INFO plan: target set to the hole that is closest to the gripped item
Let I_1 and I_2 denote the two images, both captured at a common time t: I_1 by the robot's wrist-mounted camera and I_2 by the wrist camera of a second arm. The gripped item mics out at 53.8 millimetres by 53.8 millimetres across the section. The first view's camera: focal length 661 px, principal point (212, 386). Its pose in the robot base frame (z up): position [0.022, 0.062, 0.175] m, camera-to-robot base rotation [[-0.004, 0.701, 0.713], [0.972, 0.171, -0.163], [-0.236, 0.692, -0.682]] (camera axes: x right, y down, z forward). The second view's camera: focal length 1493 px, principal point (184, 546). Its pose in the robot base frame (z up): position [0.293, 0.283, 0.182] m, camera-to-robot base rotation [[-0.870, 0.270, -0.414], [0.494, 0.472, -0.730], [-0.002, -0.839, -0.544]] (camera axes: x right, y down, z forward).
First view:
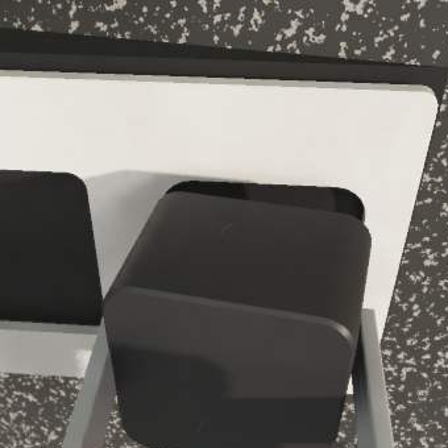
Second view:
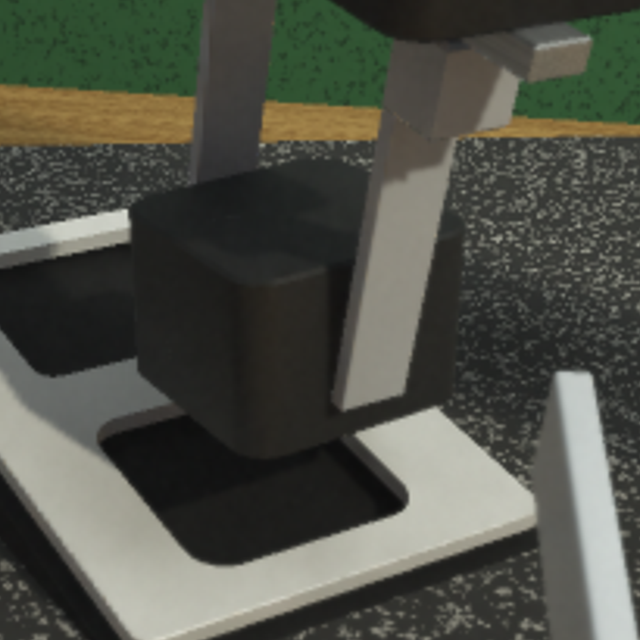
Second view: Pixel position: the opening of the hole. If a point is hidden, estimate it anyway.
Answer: (251, 465)
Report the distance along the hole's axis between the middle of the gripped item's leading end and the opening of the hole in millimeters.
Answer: 20 mm
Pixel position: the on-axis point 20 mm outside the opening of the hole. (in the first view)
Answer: (256, 314)
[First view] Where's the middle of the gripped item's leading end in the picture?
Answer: (256, 289)
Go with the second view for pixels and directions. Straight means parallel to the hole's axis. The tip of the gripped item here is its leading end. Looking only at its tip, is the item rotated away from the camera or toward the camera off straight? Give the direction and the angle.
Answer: Toward the camera, 6.3°
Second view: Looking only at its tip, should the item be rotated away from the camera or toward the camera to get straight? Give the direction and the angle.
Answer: Away from the camera, 6.3°
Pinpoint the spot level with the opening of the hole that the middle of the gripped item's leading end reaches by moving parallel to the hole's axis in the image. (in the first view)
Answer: (259, 247)
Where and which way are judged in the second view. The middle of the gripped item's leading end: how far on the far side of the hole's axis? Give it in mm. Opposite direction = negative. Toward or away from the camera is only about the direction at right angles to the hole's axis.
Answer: 5
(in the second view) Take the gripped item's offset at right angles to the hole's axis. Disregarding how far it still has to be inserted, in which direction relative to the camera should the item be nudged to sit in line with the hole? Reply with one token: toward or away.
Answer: toward
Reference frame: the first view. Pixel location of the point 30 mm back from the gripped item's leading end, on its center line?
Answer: (231, 369)
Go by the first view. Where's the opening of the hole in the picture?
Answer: (258, 271)
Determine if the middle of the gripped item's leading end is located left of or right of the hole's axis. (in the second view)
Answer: Right
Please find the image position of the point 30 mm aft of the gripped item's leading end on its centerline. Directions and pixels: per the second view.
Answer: (292, 252)
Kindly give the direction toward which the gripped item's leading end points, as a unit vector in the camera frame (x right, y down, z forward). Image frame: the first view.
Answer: [0.24, -0.72, 0.65]
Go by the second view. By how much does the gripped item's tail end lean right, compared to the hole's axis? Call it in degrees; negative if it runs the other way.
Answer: -7.3
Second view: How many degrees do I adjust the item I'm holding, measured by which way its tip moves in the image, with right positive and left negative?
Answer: -7.3°
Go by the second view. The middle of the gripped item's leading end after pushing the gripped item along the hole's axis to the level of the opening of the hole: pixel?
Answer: (281, 455)
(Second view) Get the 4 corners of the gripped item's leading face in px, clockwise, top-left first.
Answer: (130, 367), (325, 311), (463, 398), (253, 466)
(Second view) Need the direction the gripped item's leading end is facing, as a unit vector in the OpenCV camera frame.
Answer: [0.04, 0.83, 0.55]
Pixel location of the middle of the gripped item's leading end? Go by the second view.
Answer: (292, 382)
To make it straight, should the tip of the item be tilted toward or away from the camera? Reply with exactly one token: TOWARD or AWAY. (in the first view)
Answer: AWAY
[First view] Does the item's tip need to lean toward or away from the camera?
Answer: It needs to lean away from the camera.
